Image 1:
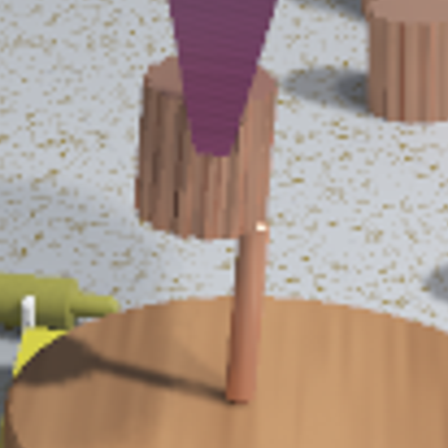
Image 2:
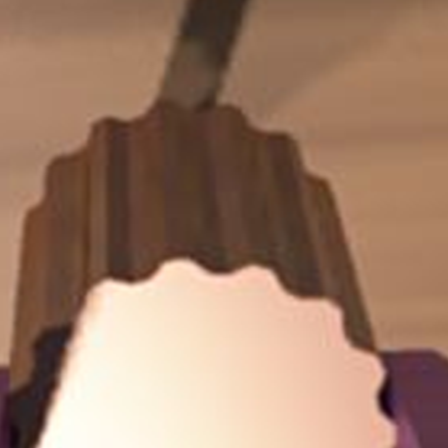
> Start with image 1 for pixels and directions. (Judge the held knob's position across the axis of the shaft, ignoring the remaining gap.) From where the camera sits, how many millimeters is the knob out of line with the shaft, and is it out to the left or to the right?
8.9 mm, to the left
